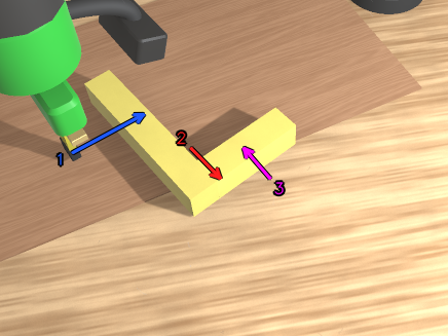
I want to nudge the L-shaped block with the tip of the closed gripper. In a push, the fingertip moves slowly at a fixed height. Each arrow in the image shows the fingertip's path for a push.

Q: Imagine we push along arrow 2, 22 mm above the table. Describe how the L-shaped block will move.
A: It slides along with almost no turn.
